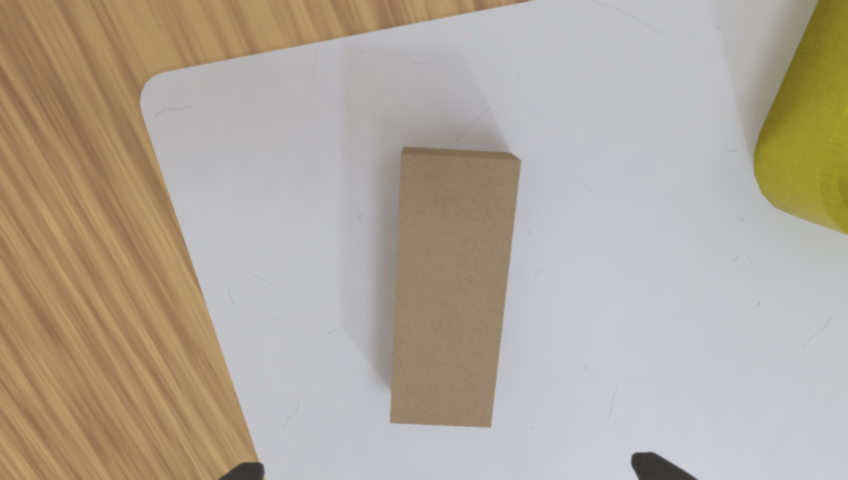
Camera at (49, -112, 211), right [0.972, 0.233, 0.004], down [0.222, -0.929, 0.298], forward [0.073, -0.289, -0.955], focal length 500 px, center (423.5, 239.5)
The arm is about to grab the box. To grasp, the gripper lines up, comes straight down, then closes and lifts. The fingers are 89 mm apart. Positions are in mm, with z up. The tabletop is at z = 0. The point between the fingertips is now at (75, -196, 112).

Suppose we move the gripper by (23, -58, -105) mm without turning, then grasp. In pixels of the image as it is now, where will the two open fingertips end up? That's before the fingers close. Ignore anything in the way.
(360, 413) and (545, 408)

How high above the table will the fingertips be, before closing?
7 mm

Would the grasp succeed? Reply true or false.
false

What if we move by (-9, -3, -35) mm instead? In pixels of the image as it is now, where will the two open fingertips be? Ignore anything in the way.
(268, 388) and (555, 380)

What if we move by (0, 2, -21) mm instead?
(287, 408) and (603, 400)

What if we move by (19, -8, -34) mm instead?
(352, 422) and (634, 415)

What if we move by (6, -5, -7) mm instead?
(294, 468) and (636, 459)
